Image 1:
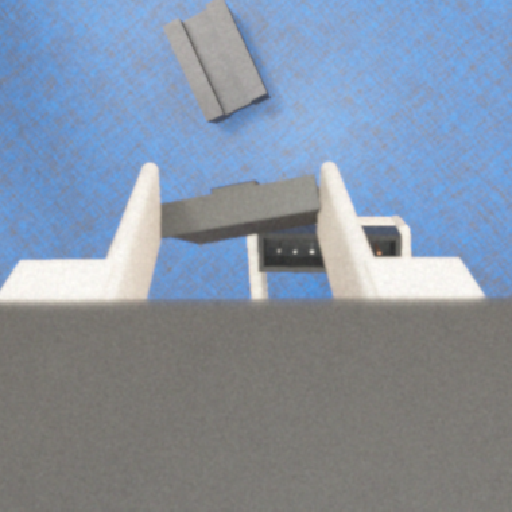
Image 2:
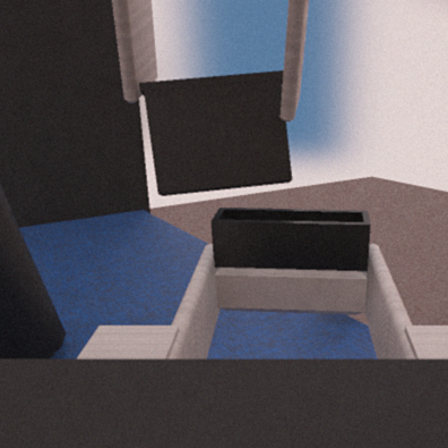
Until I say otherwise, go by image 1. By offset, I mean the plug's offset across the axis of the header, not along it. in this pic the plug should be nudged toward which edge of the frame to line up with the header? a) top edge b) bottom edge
b
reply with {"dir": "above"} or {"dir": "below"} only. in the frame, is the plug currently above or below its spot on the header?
{"dir": "above"}
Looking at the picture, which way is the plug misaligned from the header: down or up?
Up
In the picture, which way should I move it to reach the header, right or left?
right
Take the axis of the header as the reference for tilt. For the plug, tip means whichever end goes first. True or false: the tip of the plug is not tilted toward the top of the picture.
True
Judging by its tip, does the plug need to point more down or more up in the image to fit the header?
up
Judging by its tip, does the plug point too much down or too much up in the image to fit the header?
down
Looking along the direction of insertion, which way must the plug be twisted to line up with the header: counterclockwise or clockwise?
clockwise
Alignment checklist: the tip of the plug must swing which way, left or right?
left
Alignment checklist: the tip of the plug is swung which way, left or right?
right
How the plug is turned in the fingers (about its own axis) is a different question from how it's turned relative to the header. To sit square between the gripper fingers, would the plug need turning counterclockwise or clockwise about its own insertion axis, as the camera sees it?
Clockwise
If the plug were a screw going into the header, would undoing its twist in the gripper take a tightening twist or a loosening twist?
It would take a tightening twist of 8 degrees.
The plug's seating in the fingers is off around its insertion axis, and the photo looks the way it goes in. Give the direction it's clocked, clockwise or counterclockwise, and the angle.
counterclockwise, 8°
